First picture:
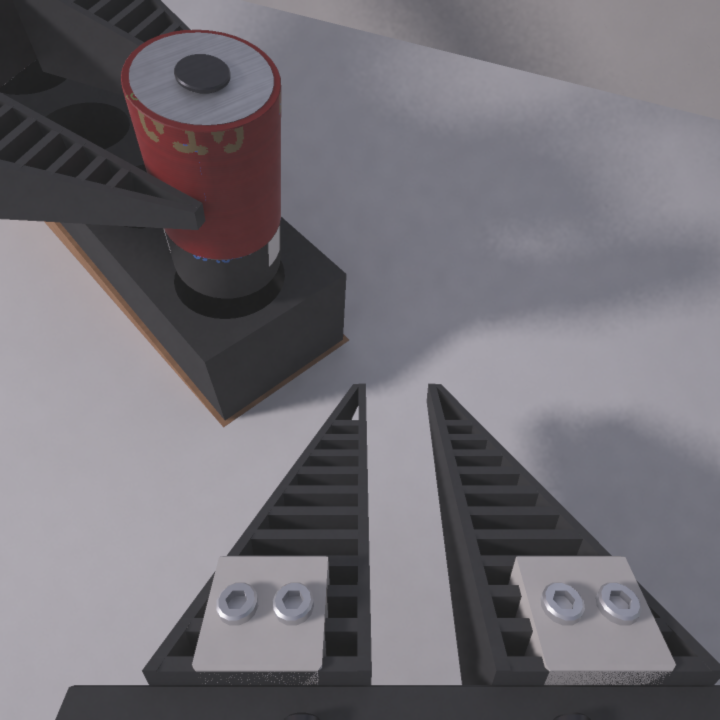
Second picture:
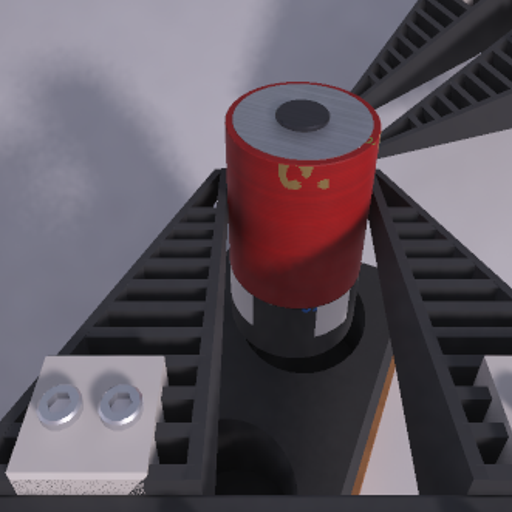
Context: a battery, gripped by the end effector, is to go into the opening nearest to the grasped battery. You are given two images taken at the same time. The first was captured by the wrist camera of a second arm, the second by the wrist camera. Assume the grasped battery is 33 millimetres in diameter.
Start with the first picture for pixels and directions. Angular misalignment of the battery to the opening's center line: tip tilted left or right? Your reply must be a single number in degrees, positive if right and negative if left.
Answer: -3
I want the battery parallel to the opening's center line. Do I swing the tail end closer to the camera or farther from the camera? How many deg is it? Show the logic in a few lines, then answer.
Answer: Tip at (228, 255)
50 mm back along its center line: (209, 120)
If it were straight, that would be at (195, 103)
The difference has a component of 16.2 px closer to the camera
At about 2.48 px/mm, that's 16.2 / 2.48 = 6.5 mm
Its tail end leans asin(6.5 / 50) = 7° that way, so its tip points farther from the camera
So: Farther, 7 degrees
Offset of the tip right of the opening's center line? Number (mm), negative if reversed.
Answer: 0.7
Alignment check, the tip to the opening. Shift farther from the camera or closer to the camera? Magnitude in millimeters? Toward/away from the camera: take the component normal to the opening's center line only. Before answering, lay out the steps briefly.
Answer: The first picture: tip at (228, 255), opening at (230, 276)
The second picture: tip at (292, 305), opening at (302, 313)
Let g be the gap along the axis, d the offset away from the first picture's camera, and s the offset to the right in the first picture
s ≈ 0.7 mm
In the first picture it looks 6.4 mm out along the axis: 0.68 g + 0.73 d = 6.4
In the second picture it looks 2.1 mm out along the axis: 0.52 g - 0.56 d + 0.64 s = 2.1
Solving: g = 6.3 mm, d = 2.9 mm
So: Closer, 2.9 mm
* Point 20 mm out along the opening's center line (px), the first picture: (219, 229)
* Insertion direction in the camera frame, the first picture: [-0.06, 0.55, 0.83]
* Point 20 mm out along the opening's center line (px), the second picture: (300, 271)
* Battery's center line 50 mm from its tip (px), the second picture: (300, 159)
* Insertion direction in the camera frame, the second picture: [0.07, 0.74, 0.66]
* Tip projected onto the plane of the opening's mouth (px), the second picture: (292, 318)
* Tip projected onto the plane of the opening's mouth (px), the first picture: (230, 269)
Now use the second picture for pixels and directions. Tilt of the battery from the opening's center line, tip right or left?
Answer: Left
